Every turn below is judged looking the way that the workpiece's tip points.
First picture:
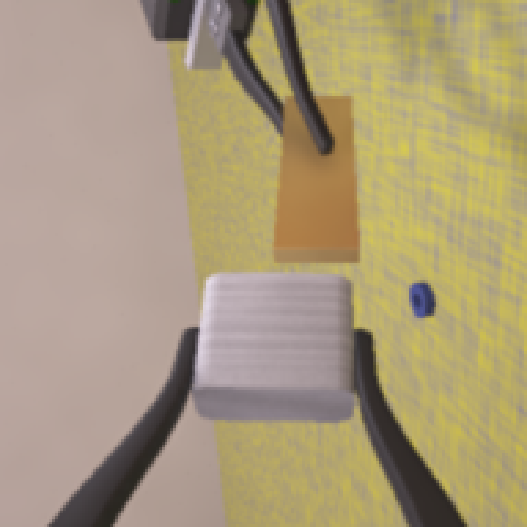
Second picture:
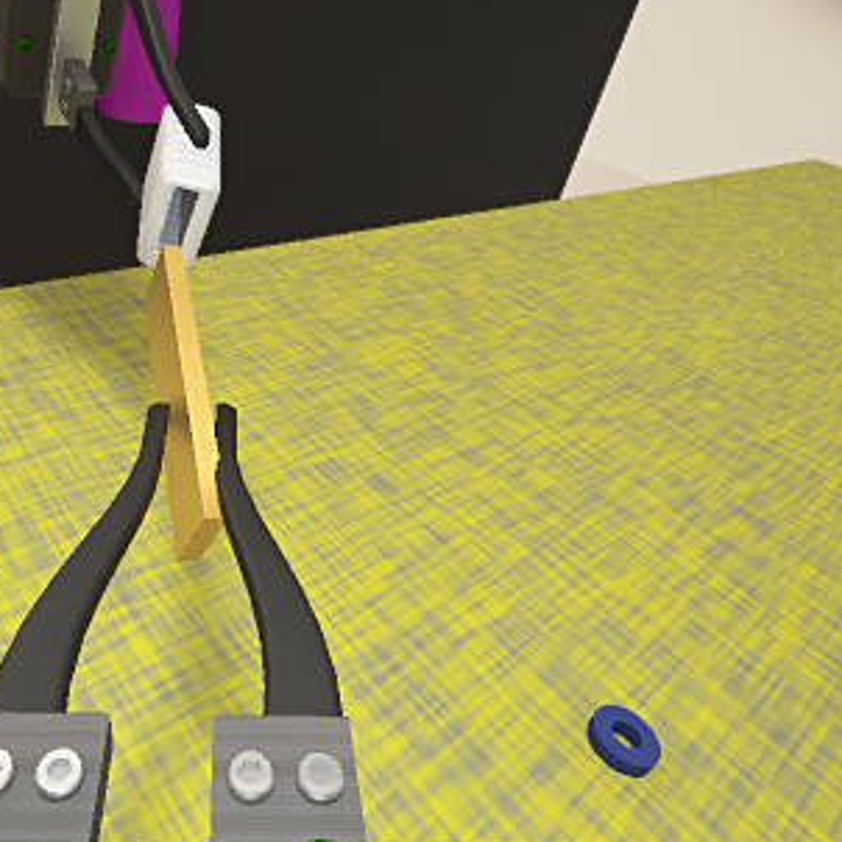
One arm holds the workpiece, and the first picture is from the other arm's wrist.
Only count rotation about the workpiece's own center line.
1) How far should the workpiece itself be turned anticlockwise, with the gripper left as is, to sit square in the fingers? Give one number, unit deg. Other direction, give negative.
+18

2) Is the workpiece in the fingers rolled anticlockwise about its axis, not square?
no
